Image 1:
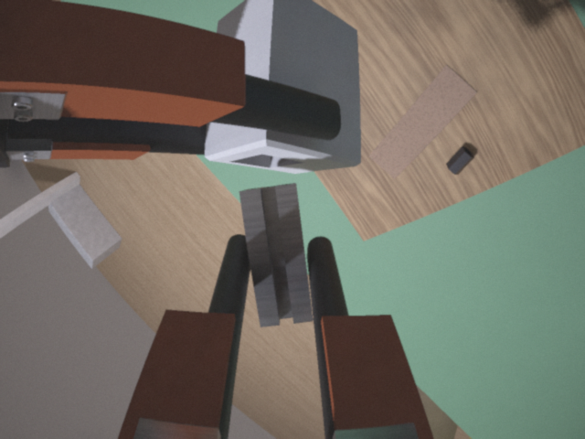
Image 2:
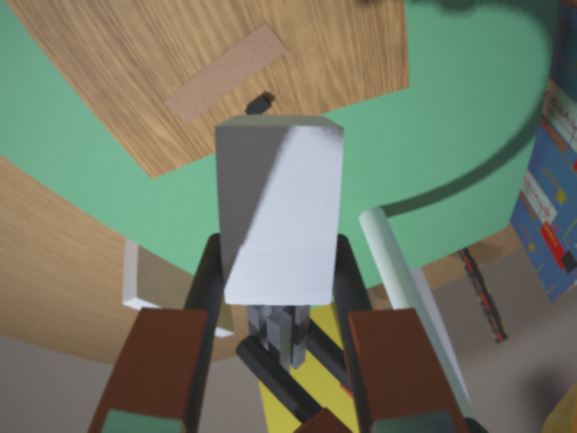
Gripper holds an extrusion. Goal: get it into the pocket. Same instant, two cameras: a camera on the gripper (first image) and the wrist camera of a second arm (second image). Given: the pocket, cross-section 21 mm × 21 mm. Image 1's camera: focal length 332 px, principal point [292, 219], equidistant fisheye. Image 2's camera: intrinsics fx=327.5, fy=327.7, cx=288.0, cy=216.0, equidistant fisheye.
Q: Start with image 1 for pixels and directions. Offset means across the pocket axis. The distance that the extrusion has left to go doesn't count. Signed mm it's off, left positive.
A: -1.3 mm
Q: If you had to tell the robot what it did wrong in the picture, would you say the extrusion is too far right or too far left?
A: I'd say it's too far right.
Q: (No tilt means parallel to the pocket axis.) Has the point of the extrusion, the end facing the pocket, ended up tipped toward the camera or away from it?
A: Toward the camera
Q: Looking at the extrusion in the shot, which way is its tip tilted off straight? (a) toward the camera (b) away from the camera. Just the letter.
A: a
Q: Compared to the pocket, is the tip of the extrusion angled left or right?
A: Left.
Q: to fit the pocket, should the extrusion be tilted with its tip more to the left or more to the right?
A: right
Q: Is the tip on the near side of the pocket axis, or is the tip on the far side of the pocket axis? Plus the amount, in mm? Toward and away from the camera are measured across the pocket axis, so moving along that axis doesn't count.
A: near side, 3.9 mm
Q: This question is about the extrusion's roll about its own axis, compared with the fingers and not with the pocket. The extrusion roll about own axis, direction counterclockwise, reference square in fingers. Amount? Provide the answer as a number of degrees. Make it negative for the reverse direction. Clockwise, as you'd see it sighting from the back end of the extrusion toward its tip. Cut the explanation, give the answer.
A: 1
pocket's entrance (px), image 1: [266, 161]
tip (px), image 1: [269, 186]
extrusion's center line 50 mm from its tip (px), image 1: [286, 311]
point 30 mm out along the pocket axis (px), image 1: [264, 239]
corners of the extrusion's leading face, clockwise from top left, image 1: [239, 191], [246, 189], [295, 182], [296, 183]
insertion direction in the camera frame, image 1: [0.03, -1.00, 0.01]
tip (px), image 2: [278, 301]
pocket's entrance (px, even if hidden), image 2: [269, 279]
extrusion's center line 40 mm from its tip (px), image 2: [278, 351]
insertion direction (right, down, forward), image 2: [0.02, -0.93, -0.37]
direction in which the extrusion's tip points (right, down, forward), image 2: [0.02, -0.84, -0.55]
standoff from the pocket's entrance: 10.1 mm
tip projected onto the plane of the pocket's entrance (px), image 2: [278, 281]
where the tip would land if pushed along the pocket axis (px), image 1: [270, 160]
